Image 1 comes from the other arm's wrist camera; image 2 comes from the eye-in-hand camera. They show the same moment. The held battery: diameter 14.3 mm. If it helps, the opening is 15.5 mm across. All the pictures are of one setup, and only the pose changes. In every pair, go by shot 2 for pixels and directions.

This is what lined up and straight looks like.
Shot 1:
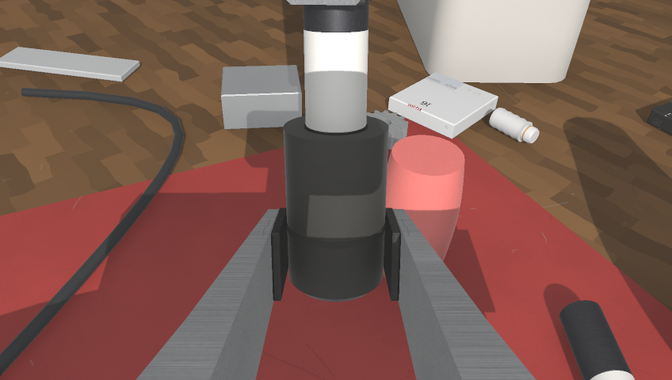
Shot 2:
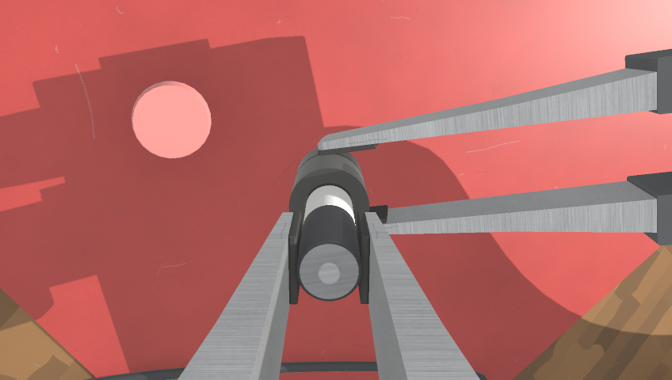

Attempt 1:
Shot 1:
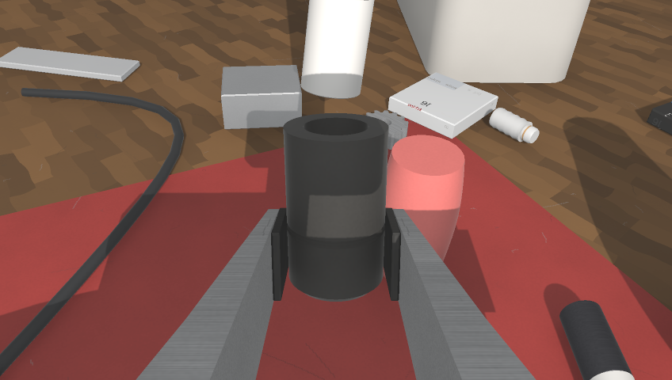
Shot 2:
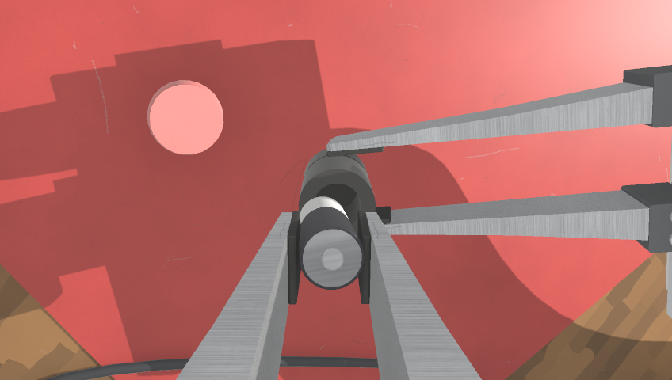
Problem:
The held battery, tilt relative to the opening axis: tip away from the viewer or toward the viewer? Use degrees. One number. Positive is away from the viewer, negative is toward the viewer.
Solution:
+8
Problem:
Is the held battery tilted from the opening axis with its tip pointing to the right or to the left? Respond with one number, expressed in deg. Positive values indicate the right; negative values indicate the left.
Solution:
-3
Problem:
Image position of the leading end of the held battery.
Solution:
(322, 219)
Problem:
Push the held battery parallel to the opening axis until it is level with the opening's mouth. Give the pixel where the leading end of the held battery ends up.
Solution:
(322, 212)

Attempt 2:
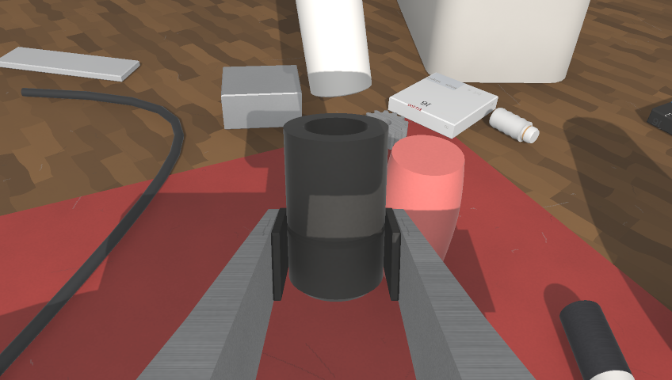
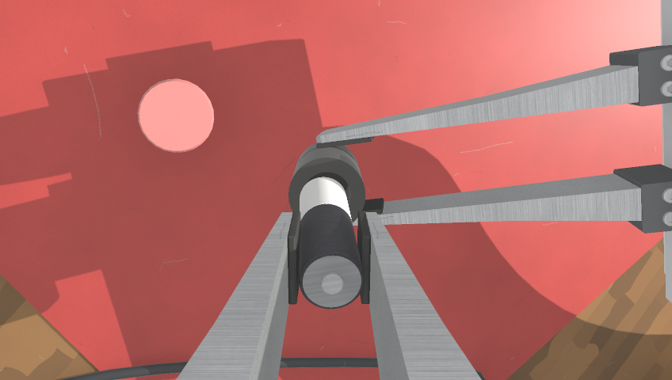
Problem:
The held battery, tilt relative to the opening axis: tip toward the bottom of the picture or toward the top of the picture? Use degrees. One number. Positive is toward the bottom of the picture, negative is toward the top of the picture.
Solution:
-8
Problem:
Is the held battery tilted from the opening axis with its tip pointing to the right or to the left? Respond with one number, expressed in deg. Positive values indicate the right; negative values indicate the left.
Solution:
-3
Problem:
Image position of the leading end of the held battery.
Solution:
(323, 198)
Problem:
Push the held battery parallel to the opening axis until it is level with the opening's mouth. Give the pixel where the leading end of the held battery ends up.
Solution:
(323, 192)

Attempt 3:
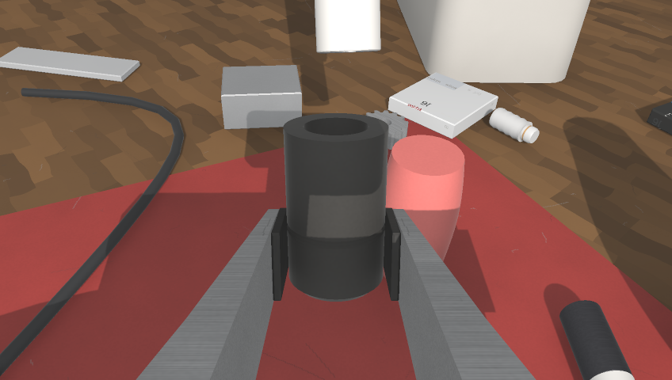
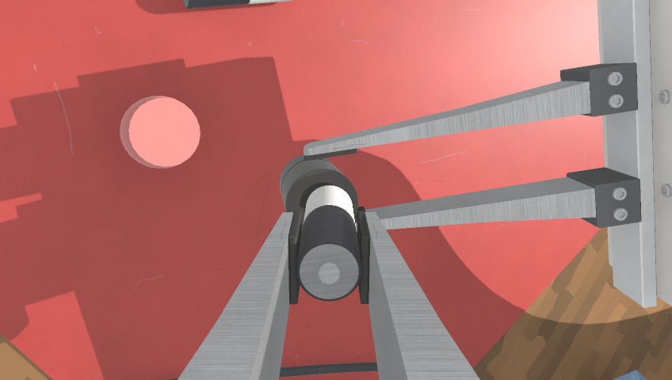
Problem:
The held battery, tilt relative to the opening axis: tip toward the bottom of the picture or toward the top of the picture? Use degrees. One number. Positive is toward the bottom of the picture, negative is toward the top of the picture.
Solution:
-3
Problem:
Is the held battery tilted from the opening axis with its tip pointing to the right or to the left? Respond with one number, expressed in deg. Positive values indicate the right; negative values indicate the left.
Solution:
+8
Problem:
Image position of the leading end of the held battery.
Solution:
(329, 207)
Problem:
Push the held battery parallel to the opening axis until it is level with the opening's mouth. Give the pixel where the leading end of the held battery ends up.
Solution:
(322, 196)
